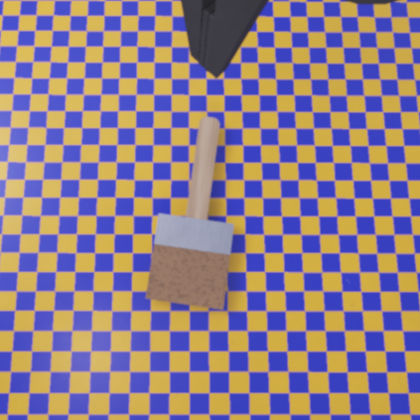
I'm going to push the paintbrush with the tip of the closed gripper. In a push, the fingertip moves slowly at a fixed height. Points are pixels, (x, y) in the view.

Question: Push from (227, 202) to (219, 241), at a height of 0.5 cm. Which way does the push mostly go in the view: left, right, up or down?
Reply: down

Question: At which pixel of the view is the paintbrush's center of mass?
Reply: (194, 230)

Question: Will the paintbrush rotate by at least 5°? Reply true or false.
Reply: true
